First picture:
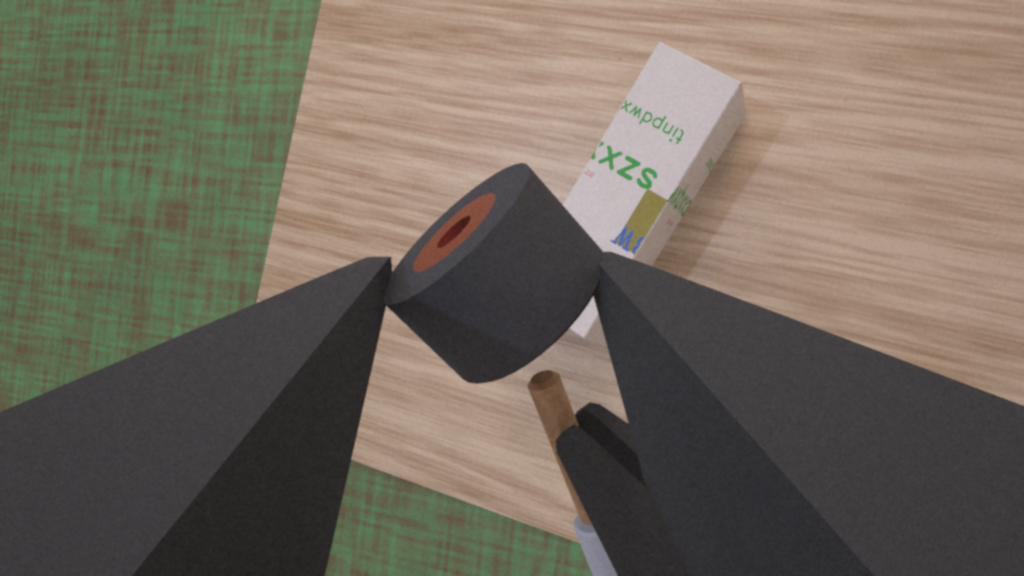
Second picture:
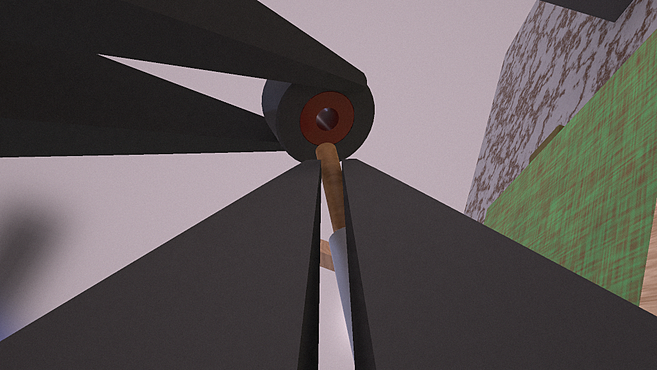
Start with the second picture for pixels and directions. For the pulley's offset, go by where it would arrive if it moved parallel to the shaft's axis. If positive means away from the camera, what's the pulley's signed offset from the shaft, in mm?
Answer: -0.7 mm
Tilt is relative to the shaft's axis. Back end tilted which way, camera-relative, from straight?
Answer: Away from the camera.
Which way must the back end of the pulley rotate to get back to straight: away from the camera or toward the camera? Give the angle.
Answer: Toward the camera, 16.7°
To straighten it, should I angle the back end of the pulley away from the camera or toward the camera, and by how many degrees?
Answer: Toward the camera, 16.7 degrees
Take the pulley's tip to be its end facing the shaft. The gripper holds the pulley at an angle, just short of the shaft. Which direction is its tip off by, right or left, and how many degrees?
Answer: Right, 13.3 degrees
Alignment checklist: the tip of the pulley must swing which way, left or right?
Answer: left
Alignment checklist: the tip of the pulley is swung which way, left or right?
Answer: right
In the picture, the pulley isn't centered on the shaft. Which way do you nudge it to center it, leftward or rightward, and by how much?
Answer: Leftward, 2.8 mm
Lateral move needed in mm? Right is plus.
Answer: -2.8 mm
